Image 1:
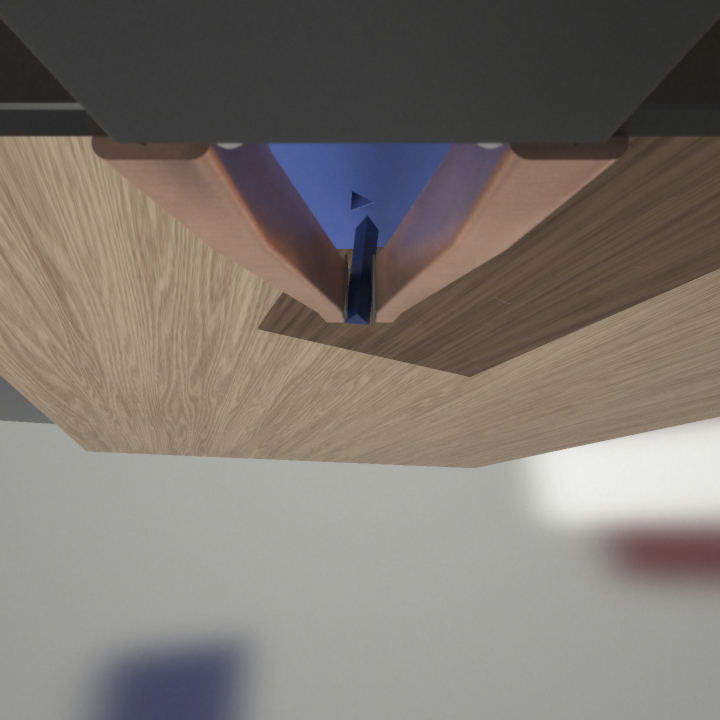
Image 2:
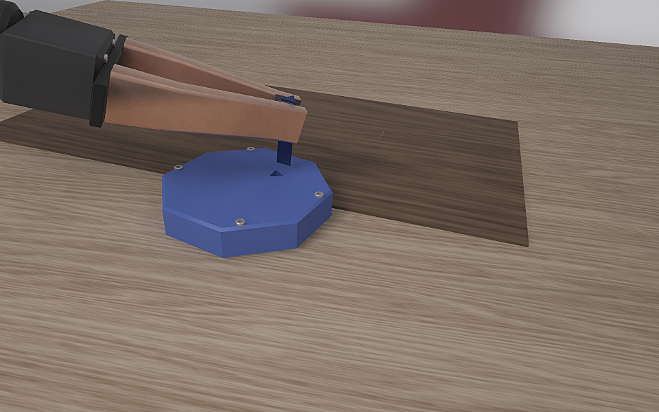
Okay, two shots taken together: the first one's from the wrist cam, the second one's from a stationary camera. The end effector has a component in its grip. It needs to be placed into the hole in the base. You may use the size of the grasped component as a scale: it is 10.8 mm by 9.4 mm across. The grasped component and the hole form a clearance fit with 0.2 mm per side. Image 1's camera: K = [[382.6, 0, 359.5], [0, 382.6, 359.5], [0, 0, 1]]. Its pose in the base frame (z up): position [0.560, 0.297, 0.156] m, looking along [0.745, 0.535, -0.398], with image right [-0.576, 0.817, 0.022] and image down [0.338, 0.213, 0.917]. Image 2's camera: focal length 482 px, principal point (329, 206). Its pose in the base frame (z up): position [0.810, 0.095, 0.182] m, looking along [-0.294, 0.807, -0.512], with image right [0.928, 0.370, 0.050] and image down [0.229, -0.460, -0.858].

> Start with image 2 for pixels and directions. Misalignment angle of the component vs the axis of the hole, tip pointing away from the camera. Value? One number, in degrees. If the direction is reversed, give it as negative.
6.3

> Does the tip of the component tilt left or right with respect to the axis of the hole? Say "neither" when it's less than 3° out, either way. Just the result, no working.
Left

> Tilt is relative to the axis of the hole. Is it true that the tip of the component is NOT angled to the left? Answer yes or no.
no

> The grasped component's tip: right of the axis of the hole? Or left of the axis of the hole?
Right

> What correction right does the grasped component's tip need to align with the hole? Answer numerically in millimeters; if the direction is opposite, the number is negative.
-6

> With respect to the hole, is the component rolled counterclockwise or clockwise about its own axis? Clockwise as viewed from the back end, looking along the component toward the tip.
Clockwise

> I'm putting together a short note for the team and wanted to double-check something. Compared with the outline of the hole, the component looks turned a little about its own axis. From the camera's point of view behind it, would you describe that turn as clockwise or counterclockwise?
Clockwise

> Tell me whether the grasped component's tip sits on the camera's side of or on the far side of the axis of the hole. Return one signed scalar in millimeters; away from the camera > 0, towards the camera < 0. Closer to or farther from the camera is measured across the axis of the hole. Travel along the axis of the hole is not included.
5

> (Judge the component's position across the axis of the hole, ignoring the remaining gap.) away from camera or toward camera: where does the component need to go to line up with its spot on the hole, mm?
toward camera, 5 mm
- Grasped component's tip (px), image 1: (367, 224)
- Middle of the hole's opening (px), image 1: (358, 201)
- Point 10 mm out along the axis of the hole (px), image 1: (359, 218)
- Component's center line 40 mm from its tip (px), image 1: (359, 300)
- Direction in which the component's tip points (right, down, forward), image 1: [0.10, -0.93, 0.35]
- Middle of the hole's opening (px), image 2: (276, 173)
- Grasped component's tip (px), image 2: (285, 162)
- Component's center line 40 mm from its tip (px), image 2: (289, 112)
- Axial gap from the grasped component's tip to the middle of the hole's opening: 7 mm
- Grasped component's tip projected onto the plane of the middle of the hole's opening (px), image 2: (285, 170)
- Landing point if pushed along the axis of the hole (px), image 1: (366, 213)

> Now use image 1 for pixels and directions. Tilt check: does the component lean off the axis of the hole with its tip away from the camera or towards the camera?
Towards
